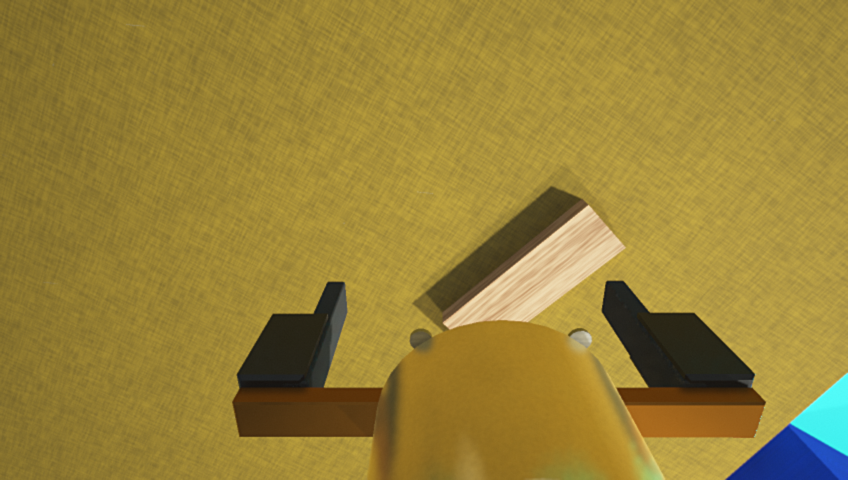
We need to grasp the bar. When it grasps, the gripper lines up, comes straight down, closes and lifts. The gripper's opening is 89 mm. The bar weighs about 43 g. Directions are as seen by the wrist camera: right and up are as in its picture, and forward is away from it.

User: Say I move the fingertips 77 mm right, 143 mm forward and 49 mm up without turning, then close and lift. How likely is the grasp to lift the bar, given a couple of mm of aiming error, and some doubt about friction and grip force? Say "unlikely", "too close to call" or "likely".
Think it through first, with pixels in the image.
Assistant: Open fingertips: (500, 194) and (638, 193)
Their height above the table: 6 mm
Way in: clear.
The fingers overlap it by 8 mm from their tips.
They only catch its edge, so the first finger pushes it aside.
Answer: unlikely
